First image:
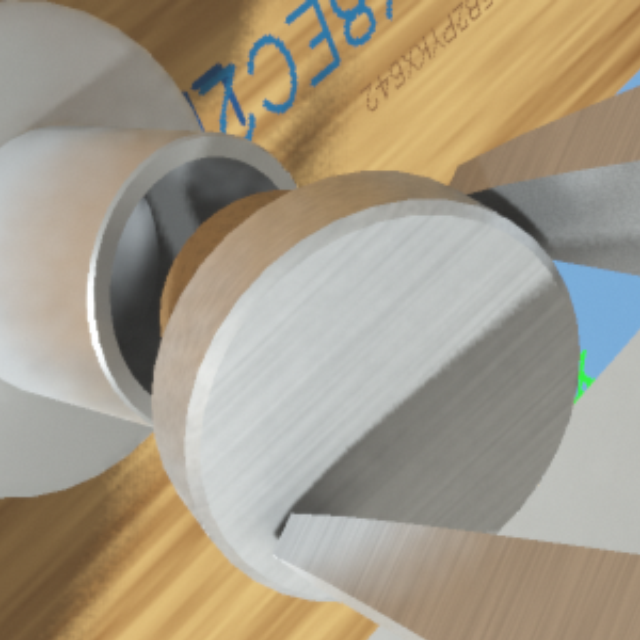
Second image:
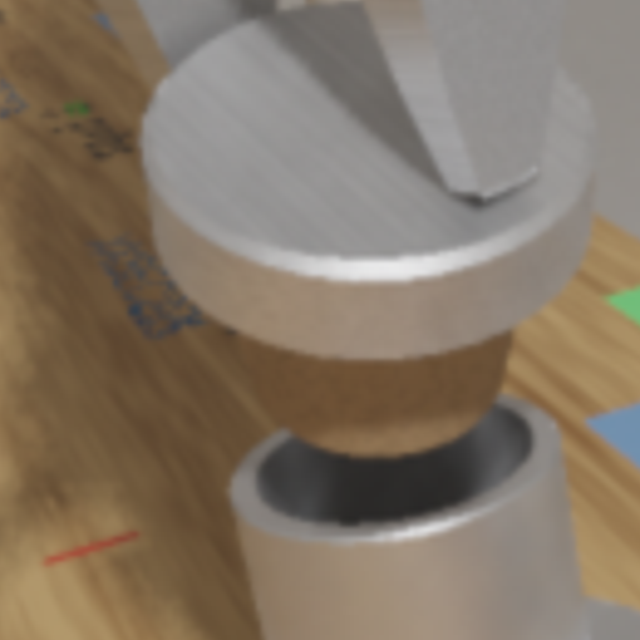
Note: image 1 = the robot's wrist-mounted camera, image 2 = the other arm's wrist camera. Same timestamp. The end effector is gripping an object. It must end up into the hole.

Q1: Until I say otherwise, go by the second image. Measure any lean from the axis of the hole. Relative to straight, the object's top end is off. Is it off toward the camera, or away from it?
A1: toward
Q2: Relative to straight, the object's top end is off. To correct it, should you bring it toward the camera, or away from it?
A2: away
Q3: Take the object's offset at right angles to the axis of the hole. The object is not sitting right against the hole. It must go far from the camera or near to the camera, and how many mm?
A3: Far from the camera, by 1.2 mm.
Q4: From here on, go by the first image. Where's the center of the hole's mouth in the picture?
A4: (213, 287)
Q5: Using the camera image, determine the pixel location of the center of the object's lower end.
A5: (270, 304)
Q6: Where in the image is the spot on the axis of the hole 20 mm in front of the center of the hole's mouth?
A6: (345, 309)
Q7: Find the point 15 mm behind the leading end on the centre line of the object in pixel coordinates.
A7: (332, 360)
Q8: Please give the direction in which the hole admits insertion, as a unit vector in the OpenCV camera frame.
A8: [-0.66, -0.21, 0.72]
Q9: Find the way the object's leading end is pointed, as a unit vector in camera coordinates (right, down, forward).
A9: [-0.37, -0.45, 0.81]
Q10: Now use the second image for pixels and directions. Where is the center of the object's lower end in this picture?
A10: (379, 364)
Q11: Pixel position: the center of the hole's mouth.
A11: (394, 457)
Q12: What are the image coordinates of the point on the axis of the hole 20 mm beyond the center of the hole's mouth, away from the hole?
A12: (358, 265)
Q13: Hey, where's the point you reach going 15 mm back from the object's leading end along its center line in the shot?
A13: (375, 242)
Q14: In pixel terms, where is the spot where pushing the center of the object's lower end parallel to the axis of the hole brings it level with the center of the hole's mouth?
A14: (397, 461)
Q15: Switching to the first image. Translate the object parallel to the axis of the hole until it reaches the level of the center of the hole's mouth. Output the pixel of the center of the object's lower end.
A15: (206, 293)
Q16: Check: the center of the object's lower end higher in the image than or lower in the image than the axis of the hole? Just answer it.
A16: Lower
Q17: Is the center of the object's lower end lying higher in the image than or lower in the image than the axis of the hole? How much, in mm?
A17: 0.7 mm lower
